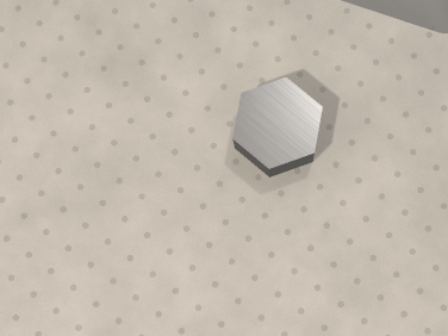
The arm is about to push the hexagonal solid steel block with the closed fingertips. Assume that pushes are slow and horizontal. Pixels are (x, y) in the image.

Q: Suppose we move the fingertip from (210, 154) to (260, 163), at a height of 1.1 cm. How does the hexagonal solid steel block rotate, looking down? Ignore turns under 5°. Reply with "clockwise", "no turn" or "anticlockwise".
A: anticlockwise
